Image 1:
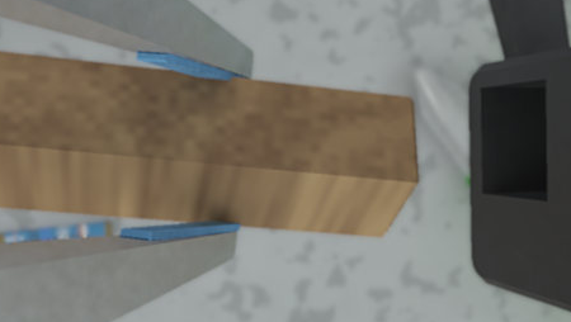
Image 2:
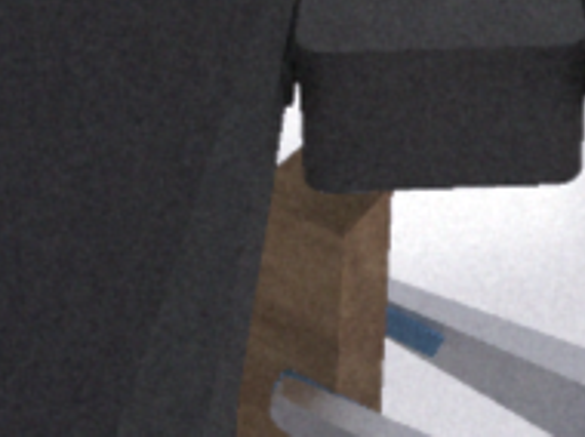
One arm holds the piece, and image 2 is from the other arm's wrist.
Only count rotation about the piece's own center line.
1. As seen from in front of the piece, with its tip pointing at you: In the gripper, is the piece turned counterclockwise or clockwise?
Clockwise
